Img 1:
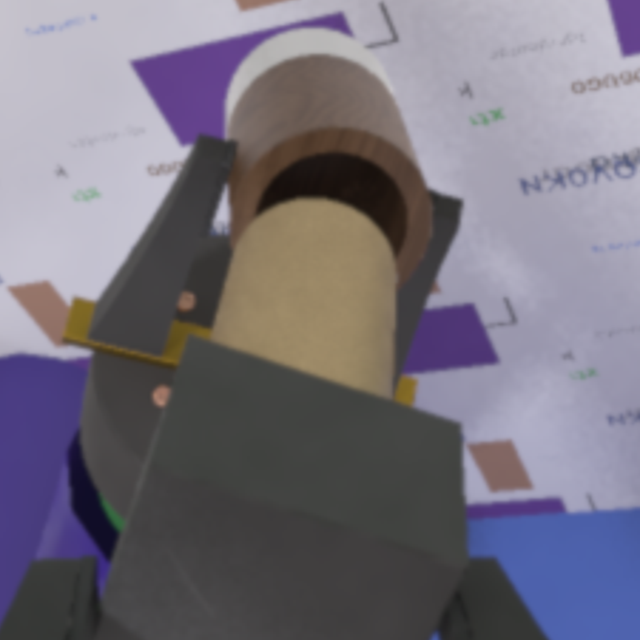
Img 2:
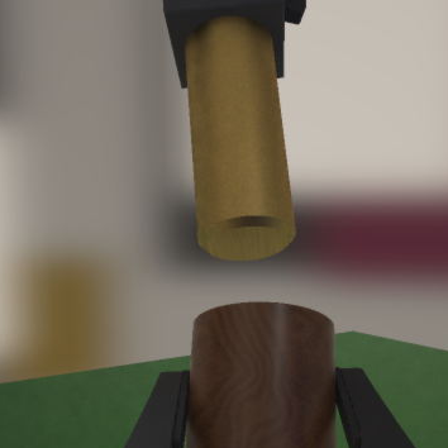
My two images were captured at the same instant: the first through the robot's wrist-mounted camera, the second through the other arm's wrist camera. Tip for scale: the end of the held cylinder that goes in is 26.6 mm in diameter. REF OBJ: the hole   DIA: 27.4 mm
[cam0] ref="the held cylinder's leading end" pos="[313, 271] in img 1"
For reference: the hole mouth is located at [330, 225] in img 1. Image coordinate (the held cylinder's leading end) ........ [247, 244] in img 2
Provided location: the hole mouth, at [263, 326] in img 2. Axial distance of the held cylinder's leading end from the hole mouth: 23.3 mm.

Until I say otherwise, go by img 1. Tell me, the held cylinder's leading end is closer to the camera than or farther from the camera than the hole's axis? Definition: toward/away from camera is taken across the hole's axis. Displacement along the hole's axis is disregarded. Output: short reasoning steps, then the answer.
Img 1: tip at [313, 271], hole at [330, 225]
Img 2: tip at [247, 244], hole at [263, 326]
Let g be the gap along the axis, d the offset away from img 1's camera, and s the offset to the right in img 1
s ≈ -4.2 mm
In img 1 it looks 6.8 mm out along the axis: 0.39 g + 0.92 d + 0.02 s = 6.8
In img 2 it looks 22.0 mm out along the axis: 0.95 g + 0.29 d - 0.14 s = 22.0
Solving: g = 23.3 mm, d = -2.4 mm
So: Closer

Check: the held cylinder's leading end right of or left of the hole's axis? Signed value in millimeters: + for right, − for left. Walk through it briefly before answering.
Tip at [313, 271], hole at [330, 225]
Gap along the axis ≈ 23.3 mm
Pushed straight in, it lands at [305, 216]
Its miss has a component of 23.6 px left
Scale that way ≈ 5.69 px/mm
Offset = 23.6 / 5.69 = 4.1 mm
So: -4.1

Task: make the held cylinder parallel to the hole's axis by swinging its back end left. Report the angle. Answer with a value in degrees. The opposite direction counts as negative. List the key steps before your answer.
Tip at [313, 271]
50 mm back along its center line: [290, 427]
If it were straight, that would be at [337, 426]
The difference has a component of 46.3 px left
At about 7.58 px/mm, that's 46.3 / 7.58 = 6.1 mm
Its back end leans asin(6.1 / 50) = 7° that way, so its tip points right
So: -7
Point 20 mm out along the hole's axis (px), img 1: [339, 271]
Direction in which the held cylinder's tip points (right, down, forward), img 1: [0.13, -0.49, 0.86]
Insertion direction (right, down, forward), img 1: [0.00, -0.49, 0.87]
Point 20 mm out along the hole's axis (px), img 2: [265, 255]
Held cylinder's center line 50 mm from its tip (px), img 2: [232, 89]
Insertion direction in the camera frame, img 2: [-0.03, 0.93, -0.35]
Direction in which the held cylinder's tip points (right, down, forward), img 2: [0.09, 0.94, -0.32]
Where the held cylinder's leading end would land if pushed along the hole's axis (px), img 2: [245, 326]
